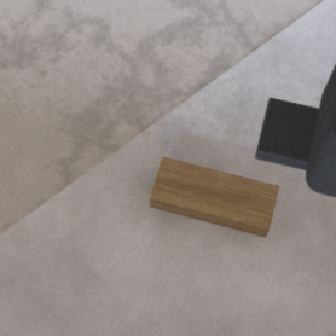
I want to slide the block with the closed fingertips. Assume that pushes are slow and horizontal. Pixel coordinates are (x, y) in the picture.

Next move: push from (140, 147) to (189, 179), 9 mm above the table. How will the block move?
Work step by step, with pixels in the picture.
In the picture, it goes mostly right.
The center of mass is at (213, 196).
The push's line passes through the center of mass.
Pushing right, through the center of mass, slides it with almost no turn.
Answer: It slides along with almost no turn.
